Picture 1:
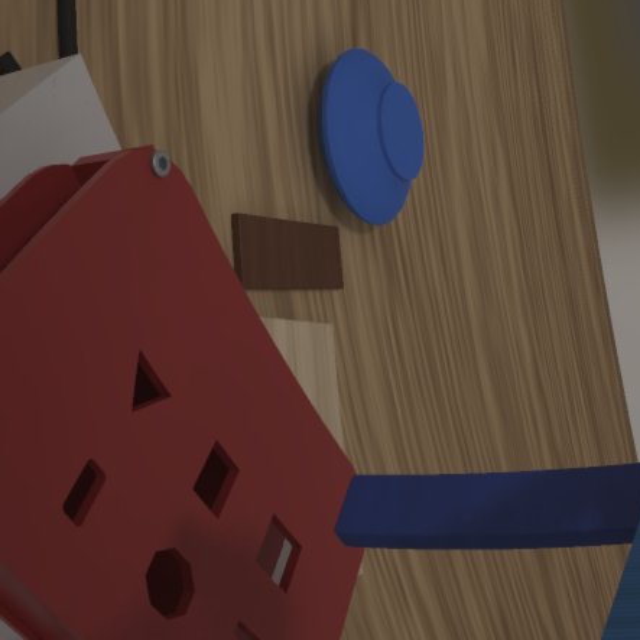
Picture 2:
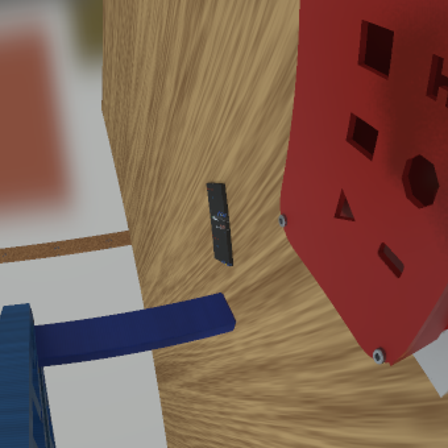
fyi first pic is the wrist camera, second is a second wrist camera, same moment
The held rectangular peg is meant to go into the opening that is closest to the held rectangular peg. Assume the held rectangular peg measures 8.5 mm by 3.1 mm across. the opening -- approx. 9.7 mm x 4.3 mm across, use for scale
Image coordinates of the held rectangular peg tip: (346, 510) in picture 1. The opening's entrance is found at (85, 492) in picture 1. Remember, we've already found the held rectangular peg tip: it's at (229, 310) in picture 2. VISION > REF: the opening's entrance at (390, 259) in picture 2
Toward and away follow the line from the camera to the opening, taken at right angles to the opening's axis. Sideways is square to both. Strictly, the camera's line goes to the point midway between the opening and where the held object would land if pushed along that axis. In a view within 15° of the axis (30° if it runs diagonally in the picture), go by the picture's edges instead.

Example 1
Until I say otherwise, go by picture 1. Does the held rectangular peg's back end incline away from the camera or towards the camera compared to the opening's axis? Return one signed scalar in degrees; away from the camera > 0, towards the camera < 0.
0
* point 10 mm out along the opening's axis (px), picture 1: (133, 499)
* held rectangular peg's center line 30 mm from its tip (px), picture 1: (603, 505)
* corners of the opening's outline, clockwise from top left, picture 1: (91, 456), (108, 476), (80, 529), (61, 508)
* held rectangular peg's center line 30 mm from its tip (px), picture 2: (80, 340)
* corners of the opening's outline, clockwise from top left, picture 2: (381, 240), (404, 266), (398, 279), (376, 254)
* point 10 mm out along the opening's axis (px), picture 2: (360, 272)
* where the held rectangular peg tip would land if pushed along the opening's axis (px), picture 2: (387, 257)
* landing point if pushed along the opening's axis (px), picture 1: (88, 486)

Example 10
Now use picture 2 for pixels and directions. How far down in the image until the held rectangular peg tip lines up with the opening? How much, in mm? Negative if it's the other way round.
0.9

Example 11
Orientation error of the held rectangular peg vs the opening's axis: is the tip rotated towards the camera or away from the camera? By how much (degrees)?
0 deg
